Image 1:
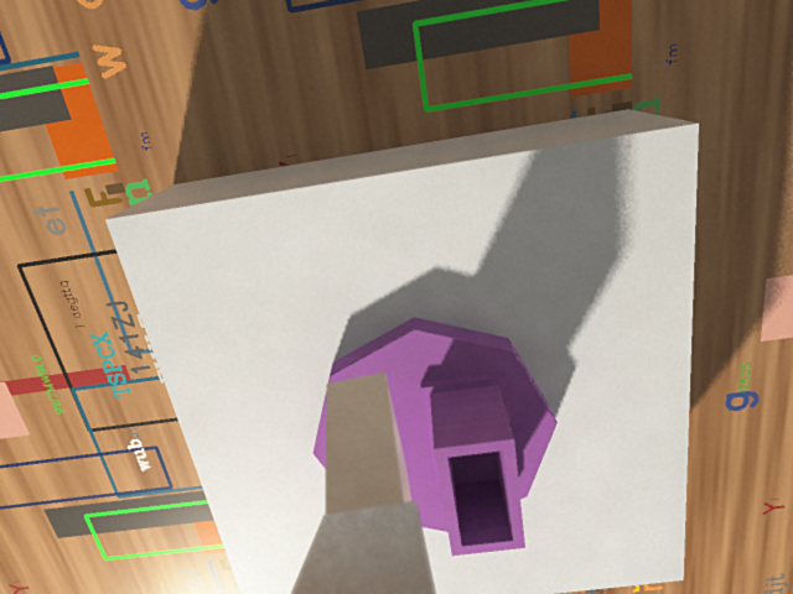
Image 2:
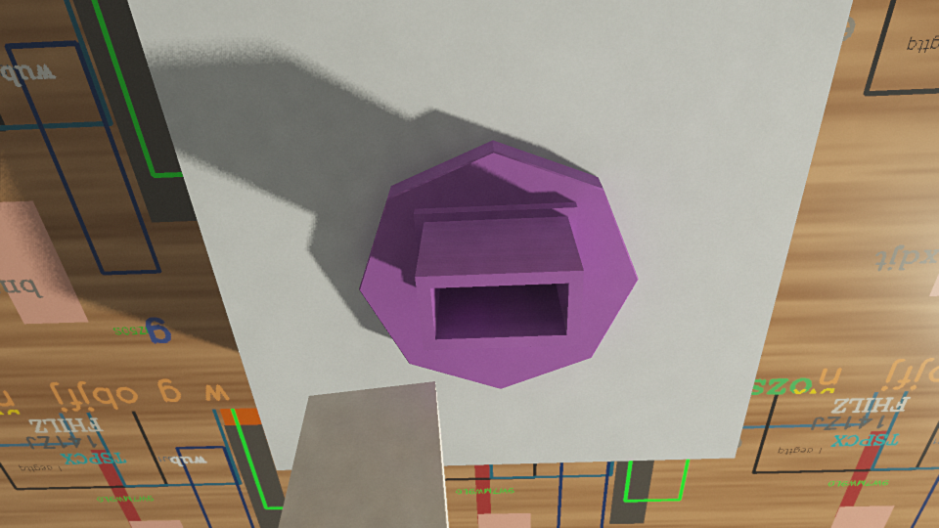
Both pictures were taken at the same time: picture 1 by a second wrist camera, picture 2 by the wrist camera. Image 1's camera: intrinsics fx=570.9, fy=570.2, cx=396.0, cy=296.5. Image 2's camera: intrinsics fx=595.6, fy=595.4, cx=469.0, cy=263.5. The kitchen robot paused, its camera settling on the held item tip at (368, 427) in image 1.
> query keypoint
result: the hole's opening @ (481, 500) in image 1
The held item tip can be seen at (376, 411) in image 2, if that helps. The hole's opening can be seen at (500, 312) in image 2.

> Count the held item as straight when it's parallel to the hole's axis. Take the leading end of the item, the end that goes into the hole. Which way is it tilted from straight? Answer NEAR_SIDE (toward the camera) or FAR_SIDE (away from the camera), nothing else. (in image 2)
FAR_SIDE
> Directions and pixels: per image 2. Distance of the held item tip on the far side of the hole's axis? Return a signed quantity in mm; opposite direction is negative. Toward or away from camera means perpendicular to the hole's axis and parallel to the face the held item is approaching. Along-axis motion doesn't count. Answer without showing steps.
24.0
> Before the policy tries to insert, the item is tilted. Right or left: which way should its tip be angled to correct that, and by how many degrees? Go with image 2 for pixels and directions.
Right, 6 degrees
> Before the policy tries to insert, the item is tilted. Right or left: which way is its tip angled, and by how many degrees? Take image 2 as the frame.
Left, 6 degrees
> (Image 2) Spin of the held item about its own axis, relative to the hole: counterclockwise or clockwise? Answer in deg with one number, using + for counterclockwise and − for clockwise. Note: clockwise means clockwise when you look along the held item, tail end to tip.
1
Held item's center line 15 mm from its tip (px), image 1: (373, 483)
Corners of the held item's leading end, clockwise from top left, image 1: (326, 383), (385, 371), (406, 466), (353, 476)
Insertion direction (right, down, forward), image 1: [0.02, -0.38, 0.93]
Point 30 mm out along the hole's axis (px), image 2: (507, 433)
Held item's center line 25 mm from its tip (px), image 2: (369, 510)
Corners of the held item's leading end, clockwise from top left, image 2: (308, 395), (435, 381), (440, 426), (318, 440)
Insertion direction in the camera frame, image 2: [0.01, -0.51, 0.86]
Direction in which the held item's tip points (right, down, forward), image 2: [-0.10, -0.42, 0.90]
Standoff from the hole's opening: 3.9 mm
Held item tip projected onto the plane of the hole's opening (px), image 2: (379, 397)
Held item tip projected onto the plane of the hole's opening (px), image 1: (369, 415)
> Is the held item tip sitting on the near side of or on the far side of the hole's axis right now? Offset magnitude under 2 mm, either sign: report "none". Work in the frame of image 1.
Near side
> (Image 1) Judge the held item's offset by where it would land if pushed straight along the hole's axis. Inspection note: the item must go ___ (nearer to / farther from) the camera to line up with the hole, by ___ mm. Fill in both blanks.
Farther from, 23.3 mm
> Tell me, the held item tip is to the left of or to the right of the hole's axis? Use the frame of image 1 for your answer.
Left
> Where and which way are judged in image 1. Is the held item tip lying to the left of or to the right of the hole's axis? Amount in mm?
Left, 22.9 mm
